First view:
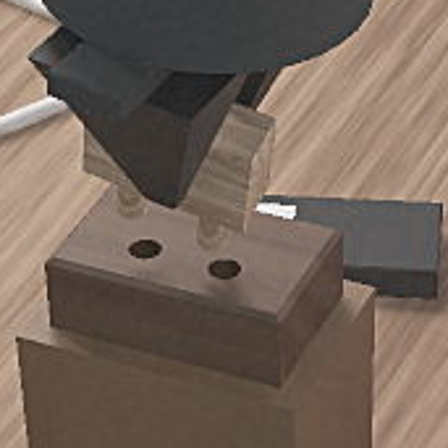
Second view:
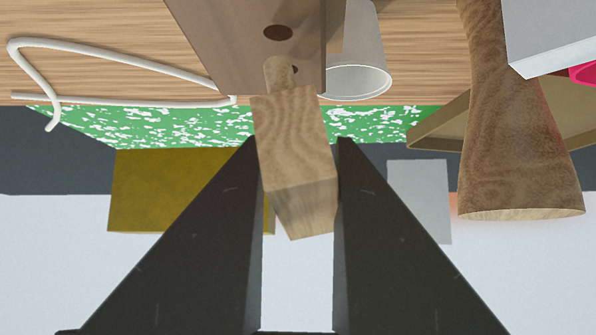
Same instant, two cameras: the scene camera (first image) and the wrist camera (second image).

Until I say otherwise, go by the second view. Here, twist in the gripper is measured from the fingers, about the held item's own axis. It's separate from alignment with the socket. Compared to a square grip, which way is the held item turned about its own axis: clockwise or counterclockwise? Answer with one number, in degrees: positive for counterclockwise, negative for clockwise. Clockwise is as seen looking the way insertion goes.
7
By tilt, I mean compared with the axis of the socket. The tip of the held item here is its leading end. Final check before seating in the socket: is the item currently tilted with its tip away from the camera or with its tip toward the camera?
It is tilted with its tip 14° away from the camera.
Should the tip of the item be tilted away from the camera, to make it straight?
No
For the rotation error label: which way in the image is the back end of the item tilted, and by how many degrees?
Right, 11°
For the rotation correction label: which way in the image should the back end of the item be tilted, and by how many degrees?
Left, 11°
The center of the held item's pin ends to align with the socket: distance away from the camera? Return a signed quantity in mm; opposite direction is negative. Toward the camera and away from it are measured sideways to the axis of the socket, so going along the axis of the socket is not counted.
-3.0
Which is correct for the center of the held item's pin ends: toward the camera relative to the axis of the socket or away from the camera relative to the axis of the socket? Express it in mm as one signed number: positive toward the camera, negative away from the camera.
-3.0
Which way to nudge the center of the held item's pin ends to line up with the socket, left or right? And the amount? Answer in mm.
0.4 mm left
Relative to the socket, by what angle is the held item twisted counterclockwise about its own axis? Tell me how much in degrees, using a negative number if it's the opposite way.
2
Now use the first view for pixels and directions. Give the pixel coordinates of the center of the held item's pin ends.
(171, 224)
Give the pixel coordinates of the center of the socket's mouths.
(184, 259)
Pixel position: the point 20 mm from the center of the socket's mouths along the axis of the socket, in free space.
(181, 188)
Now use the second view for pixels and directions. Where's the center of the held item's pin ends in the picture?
(282, 86)
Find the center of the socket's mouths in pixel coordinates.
(282, 53)
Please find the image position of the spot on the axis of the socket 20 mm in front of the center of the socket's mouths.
(280, 118)
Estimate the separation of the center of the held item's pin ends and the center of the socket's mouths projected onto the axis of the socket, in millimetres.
9.1
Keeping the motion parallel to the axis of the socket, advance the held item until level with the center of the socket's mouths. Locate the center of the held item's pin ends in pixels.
(283, 58)
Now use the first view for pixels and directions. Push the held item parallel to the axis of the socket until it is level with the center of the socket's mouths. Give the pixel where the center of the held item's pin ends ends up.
(173, 256)
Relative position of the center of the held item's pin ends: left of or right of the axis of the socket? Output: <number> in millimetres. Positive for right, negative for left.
-2.7
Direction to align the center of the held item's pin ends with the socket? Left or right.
right
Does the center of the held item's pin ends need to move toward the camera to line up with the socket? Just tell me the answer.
yes
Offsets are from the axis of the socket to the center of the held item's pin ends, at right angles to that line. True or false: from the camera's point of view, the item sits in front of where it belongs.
False
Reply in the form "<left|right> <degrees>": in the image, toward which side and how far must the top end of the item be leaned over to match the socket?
left 5
